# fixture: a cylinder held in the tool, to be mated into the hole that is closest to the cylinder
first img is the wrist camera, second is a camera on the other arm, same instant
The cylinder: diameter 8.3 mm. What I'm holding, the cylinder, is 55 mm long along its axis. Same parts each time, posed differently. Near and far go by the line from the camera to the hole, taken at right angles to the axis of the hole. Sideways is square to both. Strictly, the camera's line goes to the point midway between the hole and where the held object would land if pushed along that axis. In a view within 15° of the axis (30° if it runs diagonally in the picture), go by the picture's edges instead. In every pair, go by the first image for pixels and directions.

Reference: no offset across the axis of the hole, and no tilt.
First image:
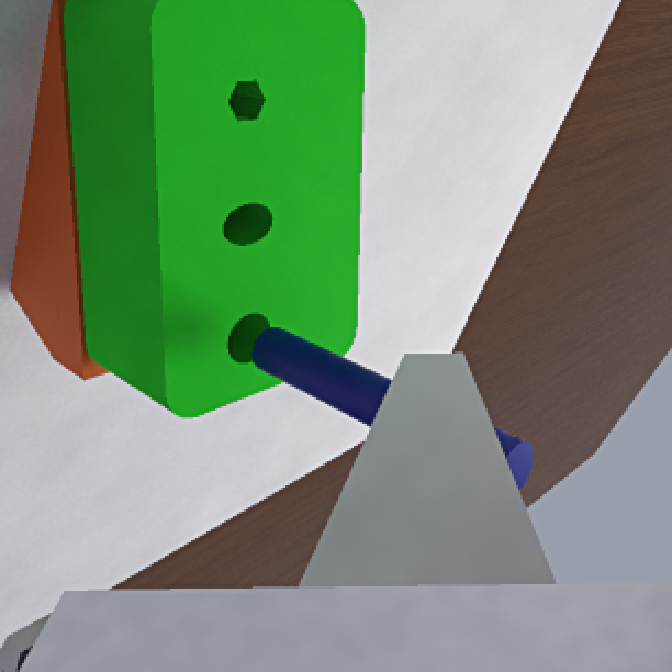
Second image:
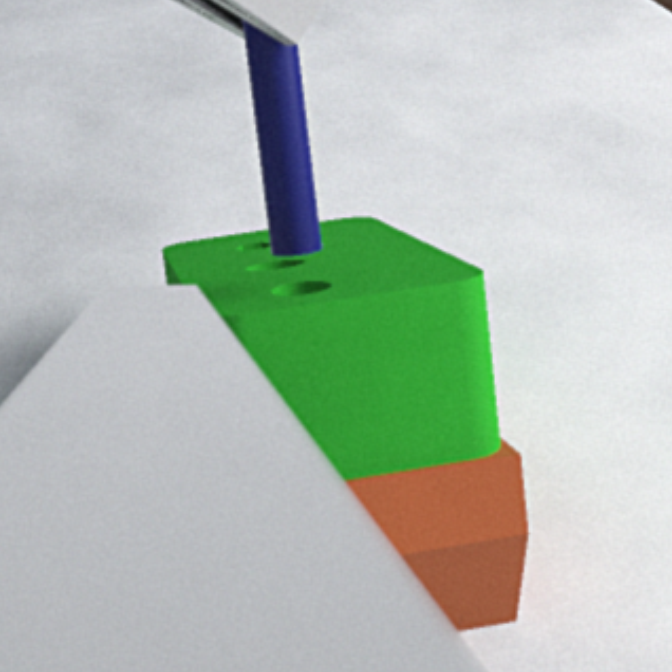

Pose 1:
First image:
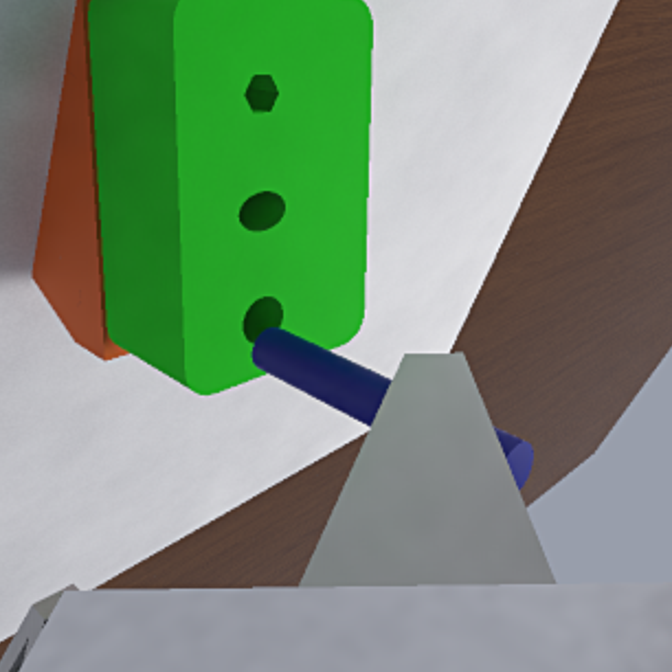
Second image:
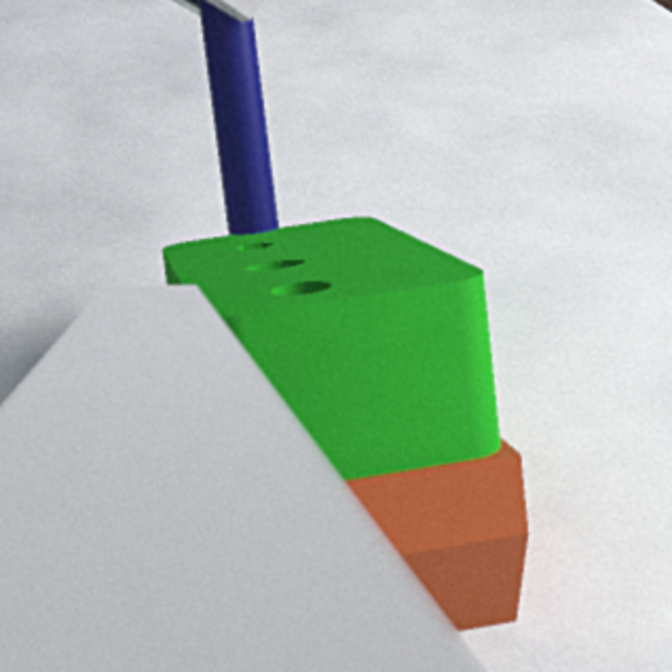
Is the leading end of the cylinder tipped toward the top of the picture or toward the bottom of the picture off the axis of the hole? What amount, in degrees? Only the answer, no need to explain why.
0.0°
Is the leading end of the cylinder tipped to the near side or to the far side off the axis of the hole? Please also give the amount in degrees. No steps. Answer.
0.0°
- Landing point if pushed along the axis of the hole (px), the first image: (235, 331)
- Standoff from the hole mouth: 10.8 mm

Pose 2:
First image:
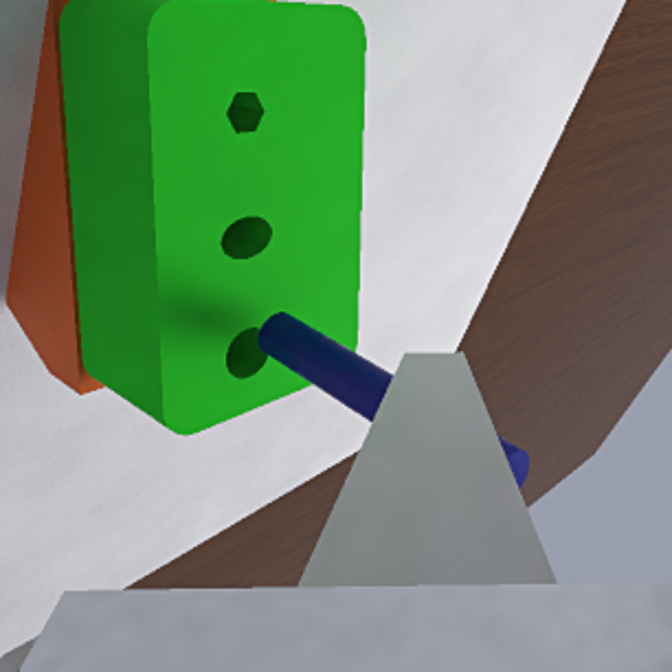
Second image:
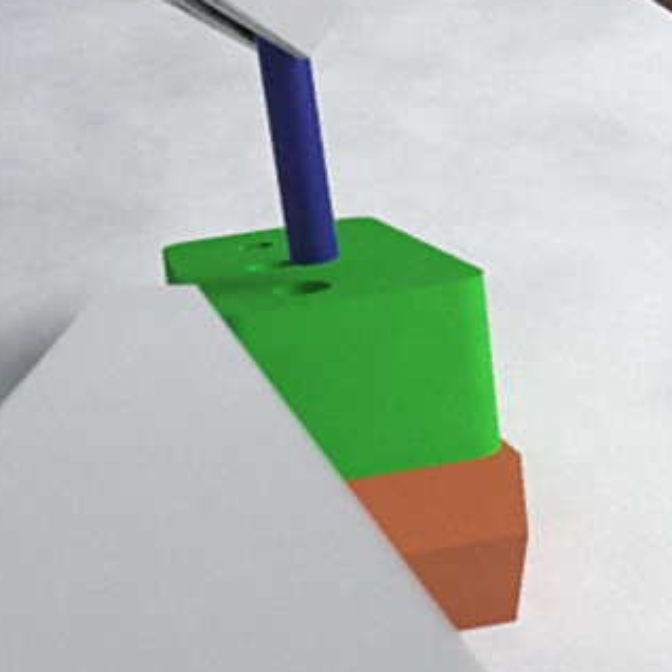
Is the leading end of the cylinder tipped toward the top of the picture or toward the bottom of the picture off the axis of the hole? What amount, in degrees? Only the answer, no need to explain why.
4.4° up
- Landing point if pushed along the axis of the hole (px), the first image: (264, 327)
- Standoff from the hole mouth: 3.8 mm

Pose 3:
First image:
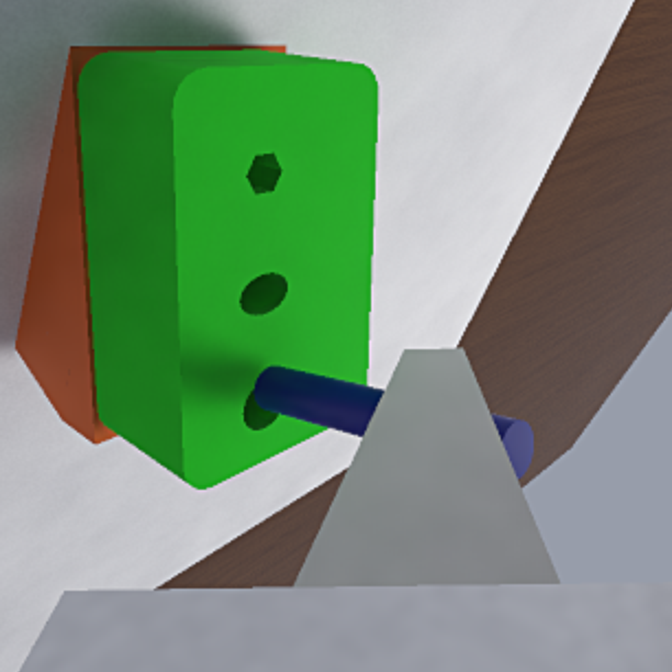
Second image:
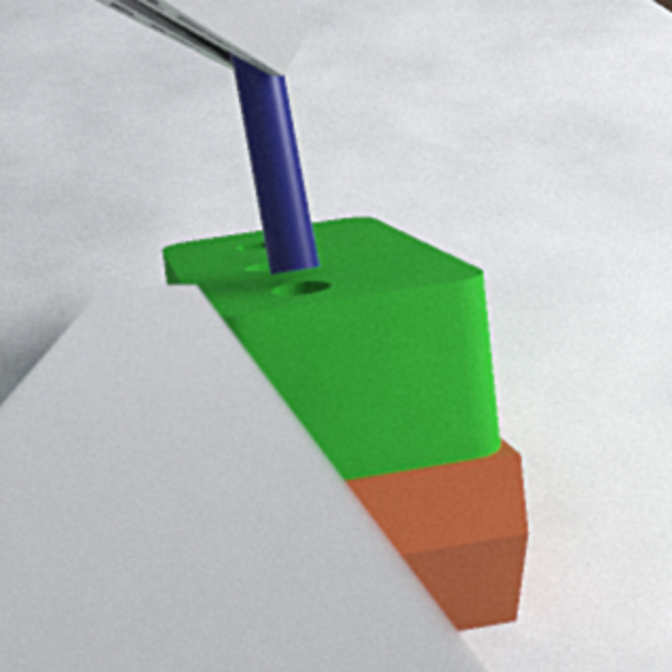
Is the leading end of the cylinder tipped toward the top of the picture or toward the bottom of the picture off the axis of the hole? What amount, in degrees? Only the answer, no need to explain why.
8.0° down
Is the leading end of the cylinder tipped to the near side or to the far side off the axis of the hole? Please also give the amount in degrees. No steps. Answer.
8.5° to the far side
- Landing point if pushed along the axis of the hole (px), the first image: (265, 383)
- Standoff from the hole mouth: 2.2 mm
